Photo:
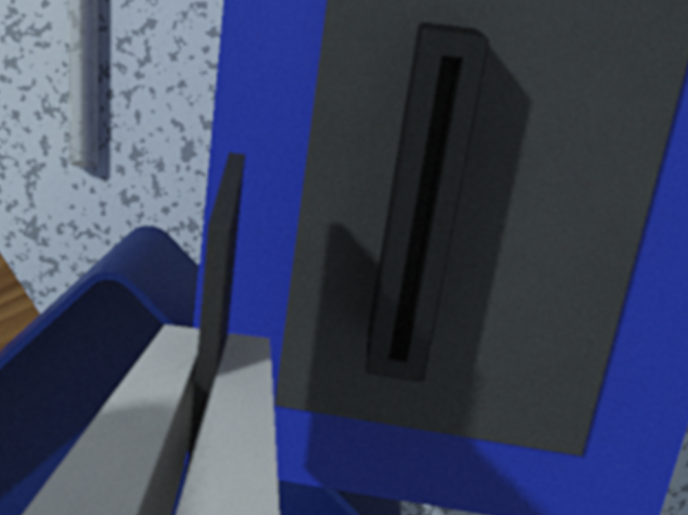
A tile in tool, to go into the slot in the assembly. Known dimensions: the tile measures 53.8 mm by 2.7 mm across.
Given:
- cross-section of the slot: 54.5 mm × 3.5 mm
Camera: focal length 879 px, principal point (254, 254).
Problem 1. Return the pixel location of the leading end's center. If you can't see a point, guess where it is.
(222, 305)

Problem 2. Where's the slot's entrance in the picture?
(423, 218)

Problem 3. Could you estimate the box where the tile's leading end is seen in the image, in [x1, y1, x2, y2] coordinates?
[202, 151, 245, 441]

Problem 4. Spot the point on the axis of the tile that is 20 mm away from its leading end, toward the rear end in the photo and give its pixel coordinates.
(213, 356)

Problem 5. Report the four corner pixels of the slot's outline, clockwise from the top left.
(441, 54), (463, 57), (407, 362), (387, 359)

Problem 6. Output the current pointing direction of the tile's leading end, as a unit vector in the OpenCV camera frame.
[0.04, -0.33, 0.94]

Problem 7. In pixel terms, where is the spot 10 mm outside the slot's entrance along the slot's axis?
(426, 235)

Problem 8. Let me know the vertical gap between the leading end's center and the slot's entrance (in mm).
8.4

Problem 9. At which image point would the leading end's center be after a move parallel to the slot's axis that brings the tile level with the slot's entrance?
(230, 287)

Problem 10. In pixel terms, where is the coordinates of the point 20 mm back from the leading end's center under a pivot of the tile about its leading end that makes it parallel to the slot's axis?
(200, 355)

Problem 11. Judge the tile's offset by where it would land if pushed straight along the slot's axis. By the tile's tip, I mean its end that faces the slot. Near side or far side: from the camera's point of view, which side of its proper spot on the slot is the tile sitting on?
Far side

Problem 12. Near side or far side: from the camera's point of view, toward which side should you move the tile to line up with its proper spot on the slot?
Near side

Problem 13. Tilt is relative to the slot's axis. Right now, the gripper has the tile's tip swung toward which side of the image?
Left

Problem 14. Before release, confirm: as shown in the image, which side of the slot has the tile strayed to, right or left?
Left

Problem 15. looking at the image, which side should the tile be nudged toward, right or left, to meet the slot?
right

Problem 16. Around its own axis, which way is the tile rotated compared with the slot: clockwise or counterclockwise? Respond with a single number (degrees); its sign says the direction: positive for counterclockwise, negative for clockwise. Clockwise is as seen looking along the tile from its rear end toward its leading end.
0

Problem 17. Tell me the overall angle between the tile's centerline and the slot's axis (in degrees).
6
